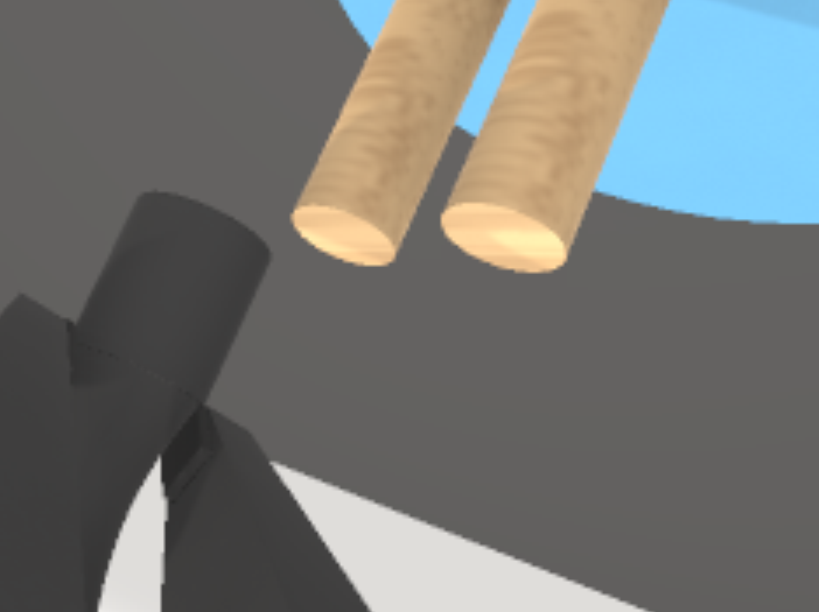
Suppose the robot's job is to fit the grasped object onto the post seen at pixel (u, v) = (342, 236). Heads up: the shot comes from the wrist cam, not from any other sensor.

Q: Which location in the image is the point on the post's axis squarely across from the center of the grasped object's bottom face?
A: [316, 292]
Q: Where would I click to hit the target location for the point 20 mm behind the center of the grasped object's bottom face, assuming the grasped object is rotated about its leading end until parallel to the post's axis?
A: [134, 365]
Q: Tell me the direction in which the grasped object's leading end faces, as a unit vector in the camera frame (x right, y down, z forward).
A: [0.42, -0.89, 0.17]
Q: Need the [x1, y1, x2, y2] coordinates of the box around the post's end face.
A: [291, 205, 395, 265]
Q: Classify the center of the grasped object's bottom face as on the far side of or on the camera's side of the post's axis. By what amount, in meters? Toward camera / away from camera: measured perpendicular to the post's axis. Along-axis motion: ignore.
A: 0.004 m to the camera's side
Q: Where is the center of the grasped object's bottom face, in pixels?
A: [204, 227]
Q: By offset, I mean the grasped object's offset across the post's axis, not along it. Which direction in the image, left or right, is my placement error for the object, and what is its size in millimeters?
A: Left, 16 mm
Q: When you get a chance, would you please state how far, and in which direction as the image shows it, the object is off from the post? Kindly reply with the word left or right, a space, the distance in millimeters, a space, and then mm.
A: left 16 mm
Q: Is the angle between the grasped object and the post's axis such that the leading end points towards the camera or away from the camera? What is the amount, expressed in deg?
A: 5° towards
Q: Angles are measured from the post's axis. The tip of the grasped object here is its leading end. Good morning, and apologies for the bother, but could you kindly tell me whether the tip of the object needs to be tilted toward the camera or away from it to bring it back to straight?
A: Away
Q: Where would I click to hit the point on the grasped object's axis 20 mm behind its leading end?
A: [137, 370]
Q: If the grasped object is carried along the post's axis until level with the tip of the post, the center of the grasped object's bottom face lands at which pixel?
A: [232, 171]
